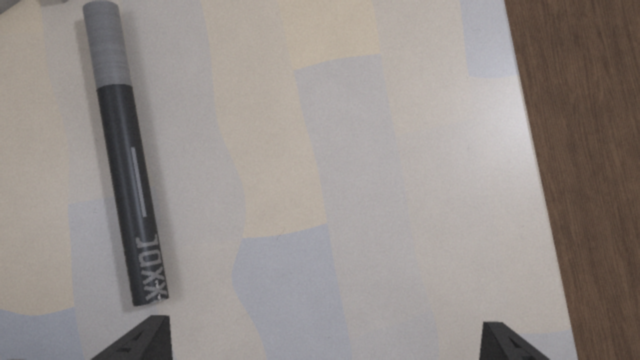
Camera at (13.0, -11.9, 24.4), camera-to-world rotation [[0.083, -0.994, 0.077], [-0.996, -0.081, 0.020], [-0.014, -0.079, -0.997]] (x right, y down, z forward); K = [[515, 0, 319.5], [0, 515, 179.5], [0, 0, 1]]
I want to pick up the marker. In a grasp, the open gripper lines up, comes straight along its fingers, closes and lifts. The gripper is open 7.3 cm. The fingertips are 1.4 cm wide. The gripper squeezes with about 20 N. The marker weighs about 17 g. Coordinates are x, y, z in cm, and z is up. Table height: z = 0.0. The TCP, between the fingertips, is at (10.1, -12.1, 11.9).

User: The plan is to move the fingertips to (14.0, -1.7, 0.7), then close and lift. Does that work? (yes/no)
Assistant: yes

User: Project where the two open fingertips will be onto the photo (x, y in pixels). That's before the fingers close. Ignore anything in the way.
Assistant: (32, 180) and (188, 183)
